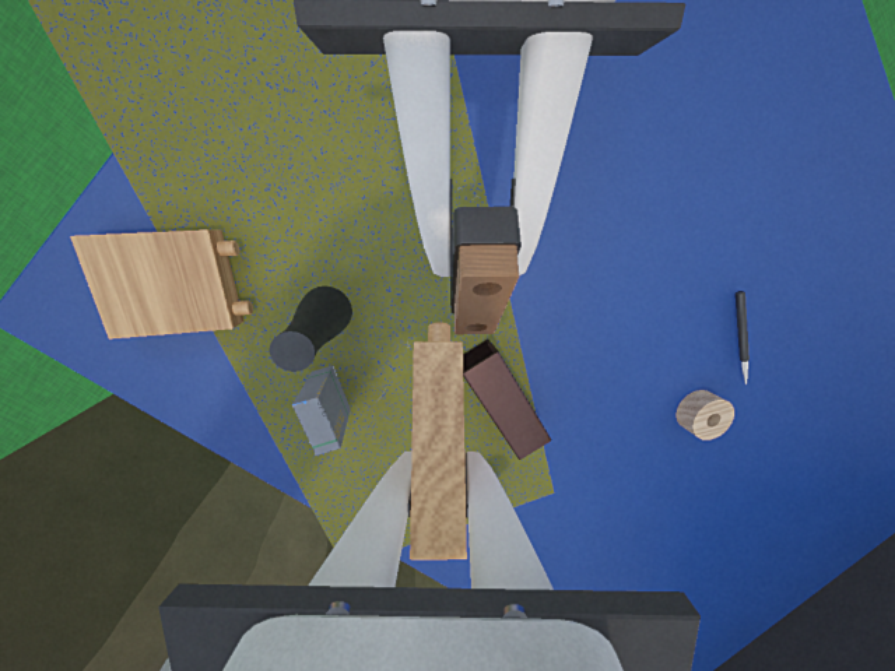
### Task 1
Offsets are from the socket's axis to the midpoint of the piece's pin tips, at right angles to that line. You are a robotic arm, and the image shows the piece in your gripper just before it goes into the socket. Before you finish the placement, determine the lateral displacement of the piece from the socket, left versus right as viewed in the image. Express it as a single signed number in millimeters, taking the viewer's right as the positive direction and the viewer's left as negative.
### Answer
-17 mm

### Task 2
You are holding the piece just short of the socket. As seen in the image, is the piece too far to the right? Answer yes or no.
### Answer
No

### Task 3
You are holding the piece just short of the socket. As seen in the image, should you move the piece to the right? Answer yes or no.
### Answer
Yes

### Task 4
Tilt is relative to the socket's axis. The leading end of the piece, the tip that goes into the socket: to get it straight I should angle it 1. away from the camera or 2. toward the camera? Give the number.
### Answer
1

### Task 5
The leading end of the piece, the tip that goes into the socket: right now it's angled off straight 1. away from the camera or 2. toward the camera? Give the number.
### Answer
2

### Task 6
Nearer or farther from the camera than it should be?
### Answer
farther

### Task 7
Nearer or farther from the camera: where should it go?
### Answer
nearer
